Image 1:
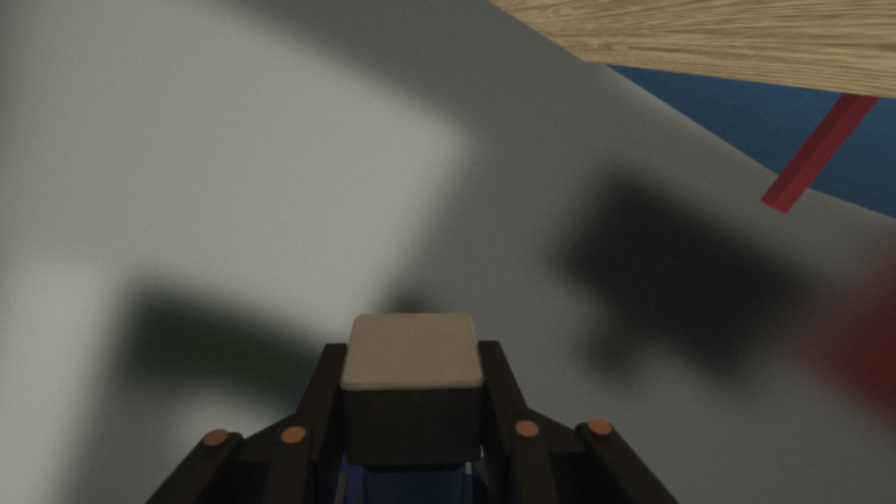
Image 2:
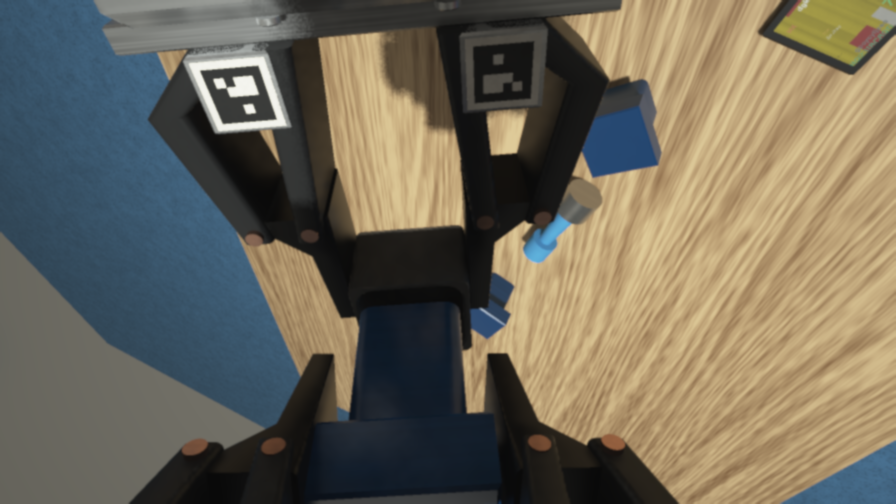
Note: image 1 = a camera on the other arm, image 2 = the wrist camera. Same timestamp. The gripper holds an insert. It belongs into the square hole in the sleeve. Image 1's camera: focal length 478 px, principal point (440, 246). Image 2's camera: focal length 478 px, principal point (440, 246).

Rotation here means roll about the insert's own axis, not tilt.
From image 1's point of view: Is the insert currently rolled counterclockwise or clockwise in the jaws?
Clockwise
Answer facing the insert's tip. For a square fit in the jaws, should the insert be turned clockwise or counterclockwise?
Counterclockwise
